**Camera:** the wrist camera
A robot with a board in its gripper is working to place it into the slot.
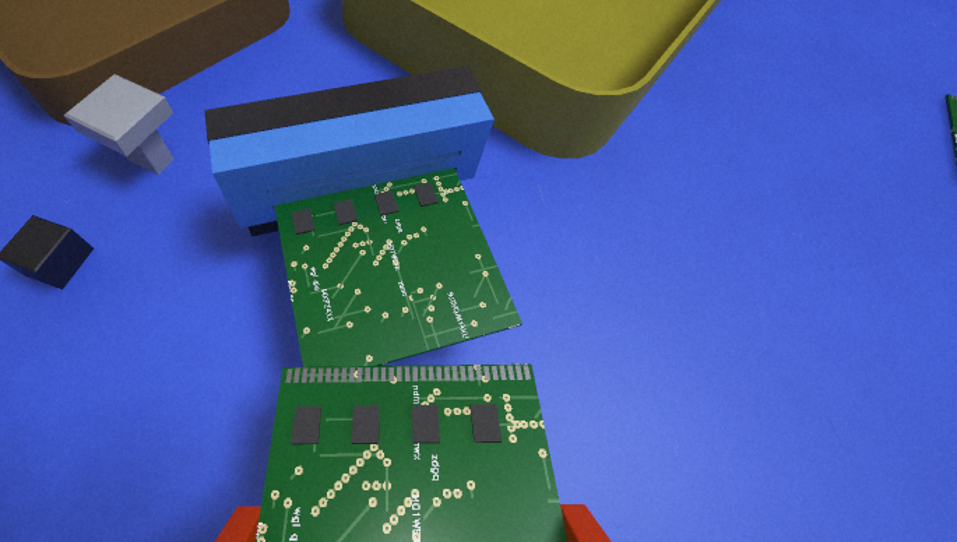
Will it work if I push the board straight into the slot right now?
No. Tilt the board's back end 14.5 degrees right and 11.4 degrees away from the camera, pivoting on its leading end. Turn it 3.1 degrees clockwise, as seen from its back end. Shift the board 5.7 mm right and 1.1 mm away from the camera. Then guide it straight in.
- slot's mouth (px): [368, 172]
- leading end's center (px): [406, 366]
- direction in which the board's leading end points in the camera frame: [0.00, -0.76, 0.65]
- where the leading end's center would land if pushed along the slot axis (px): [350, 175]
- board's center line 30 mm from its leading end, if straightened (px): [445, 500]
